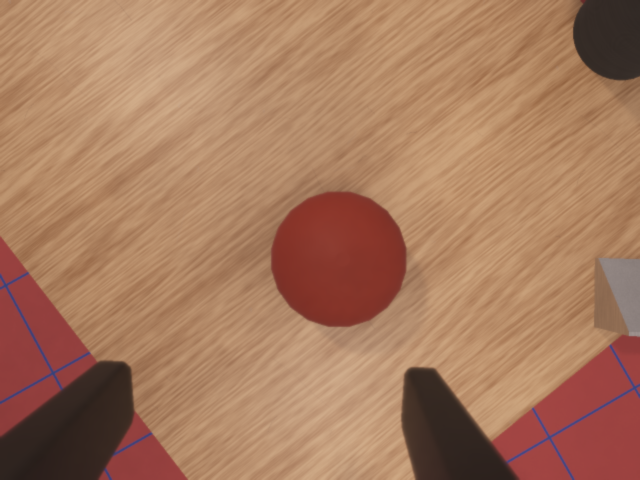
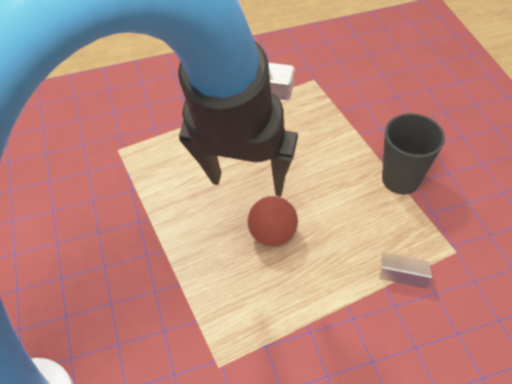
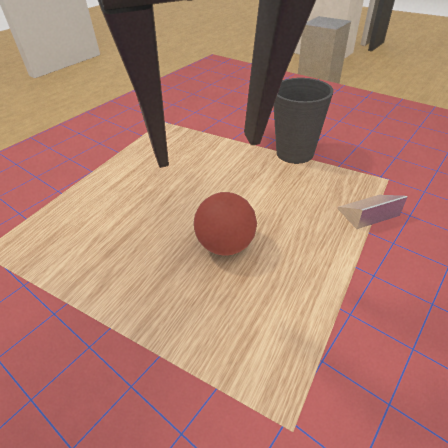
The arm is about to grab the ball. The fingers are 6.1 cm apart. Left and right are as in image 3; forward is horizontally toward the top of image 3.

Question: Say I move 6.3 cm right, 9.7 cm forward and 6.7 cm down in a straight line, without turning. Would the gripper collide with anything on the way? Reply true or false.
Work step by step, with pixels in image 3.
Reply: Path of the gripper's tip: (208, 149) to (276, 152)
Height above the table: 13.9 cm to 7.2 cm
Nothing is in the way.
Answer: false
